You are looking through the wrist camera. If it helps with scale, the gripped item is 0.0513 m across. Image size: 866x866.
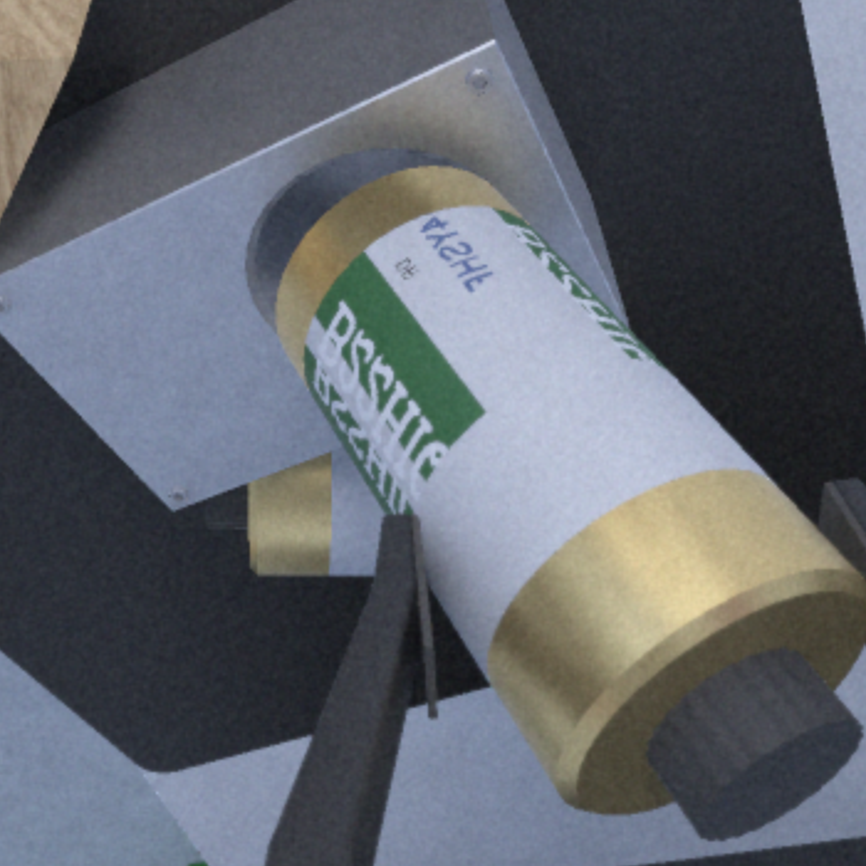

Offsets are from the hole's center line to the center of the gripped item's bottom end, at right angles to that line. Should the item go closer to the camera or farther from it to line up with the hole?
Farther
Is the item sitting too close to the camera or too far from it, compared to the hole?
Too close
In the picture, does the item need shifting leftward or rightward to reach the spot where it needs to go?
It needs shifting leftward.
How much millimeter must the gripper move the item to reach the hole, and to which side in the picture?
2 mm to the left
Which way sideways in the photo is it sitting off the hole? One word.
right
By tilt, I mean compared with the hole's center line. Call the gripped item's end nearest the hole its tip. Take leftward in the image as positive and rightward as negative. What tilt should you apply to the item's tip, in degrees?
-22°
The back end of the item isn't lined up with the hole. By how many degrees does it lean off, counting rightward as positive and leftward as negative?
+22°
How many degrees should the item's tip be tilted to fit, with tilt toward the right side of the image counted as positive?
22°
